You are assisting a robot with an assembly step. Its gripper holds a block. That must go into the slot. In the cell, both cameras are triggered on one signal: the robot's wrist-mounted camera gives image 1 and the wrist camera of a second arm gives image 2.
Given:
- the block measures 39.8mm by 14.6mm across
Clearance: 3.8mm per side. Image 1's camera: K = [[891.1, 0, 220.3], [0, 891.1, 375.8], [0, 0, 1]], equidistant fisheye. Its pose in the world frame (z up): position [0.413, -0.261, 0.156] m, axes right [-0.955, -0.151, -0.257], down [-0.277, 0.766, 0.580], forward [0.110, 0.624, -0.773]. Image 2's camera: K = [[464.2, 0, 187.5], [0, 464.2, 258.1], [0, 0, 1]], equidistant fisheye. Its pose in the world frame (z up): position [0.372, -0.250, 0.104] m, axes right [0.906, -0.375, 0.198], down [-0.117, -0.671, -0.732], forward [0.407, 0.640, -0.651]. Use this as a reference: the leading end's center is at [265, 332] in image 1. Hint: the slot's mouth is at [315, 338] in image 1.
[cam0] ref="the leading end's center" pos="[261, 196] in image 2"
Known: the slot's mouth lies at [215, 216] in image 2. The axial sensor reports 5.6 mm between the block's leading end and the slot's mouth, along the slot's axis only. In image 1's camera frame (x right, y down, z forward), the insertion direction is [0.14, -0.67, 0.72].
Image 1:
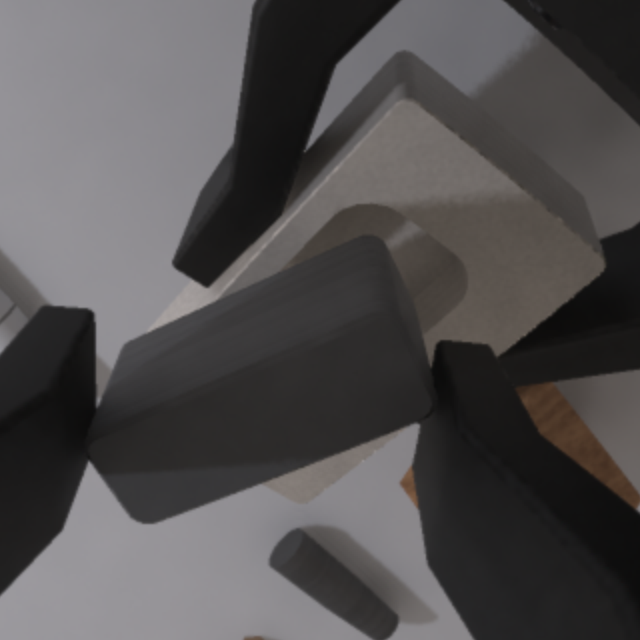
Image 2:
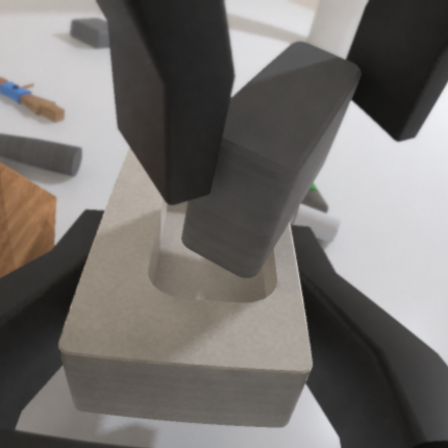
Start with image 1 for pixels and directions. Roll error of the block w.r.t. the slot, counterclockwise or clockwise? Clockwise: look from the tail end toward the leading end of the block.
clockwise

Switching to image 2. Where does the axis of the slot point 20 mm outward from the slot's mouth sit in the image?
[224, 123]

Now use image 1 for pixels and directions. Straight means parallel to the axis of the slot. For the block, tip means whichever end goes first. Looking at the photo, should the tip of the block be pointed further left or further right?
It should be pointed further right.

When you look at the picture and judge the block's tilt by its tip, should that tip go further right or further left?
The tip should go further right.

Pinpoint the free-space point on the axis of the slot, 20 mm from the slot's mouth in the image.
[305, 440]

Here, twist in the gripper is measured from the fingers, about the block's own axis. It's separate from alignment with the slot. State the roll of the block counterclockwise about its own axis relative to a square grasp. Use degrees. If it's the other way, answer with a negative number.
31

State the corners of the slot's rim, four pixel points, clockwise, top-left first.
[362, 185], [488, 279], [278, 456], [165, 390]

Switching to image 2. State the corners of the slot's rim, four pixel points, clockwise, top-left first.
[171, 157], [262, 165], [280, 305], [142, 294]

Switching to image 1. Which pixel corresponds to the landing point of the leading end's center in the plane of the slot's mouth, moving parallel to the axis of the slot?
[269, 306]

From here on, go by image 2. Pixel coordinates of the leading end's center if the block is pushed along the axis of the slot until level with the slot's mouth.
[257, 220]

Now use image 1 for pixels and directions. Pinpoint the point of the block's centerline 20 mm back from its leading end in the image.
[257, 408]

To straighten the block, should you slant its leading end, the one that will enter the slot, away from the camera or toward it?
toward

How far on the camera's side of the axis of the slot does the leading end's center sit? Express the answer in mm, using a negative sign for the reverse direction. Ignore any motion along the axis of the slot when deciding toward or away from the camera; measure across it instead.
4.6

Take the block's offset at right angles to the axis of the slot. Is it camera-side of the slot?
Yes.
